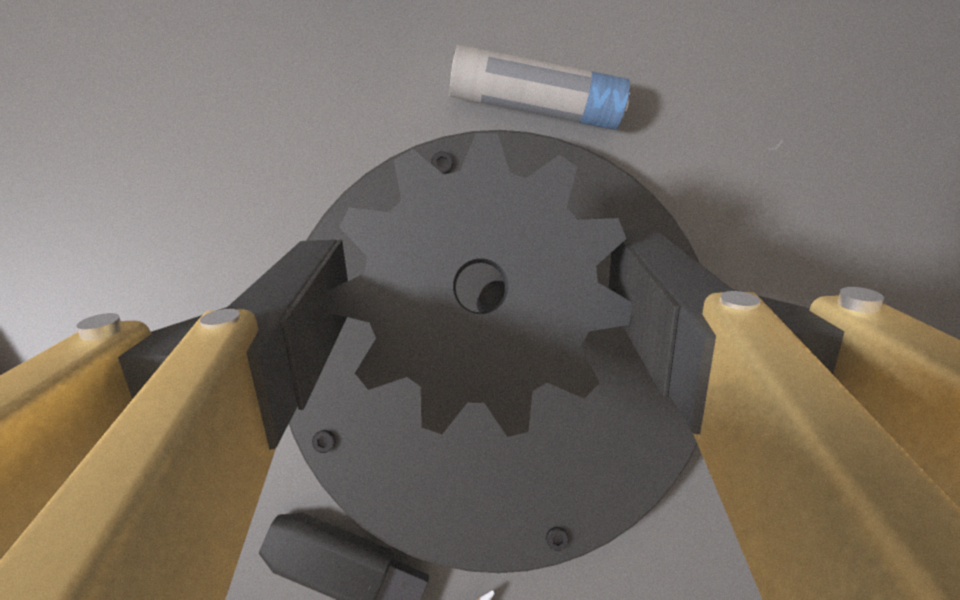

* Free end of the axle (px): (498, 298)
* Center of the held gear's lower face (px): (480, 287)
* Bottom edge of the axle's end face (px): (498, 311)
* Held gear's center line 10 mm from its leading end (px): (480, 286)
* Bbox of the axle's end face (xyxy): [485, 286, 510, 311]
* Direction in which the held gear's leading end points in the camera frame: [0.00, 0.00, 1.00]
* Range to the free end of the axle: 10.9 cm
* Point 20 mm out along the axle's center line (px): (504, 294)
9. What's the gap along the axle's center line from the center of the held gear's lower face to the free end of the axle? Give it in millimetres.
Unclear from nearly end-on: roughly 0 to 6 mm. A side view would help.
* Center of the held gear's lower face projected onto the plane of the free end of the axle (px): (480, 288)
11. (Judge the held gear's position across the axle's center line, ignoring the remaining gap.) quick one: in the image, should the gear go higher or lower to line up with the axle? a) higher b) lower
b
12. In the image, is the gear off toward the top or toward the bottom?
Top
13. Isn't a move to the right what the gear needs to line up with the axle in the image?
Yes
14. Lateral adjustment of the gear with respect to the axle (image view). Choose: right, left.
Right
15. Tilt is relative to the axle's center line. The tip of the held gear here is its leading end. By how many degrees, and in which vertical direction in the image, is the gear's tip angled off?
2° up
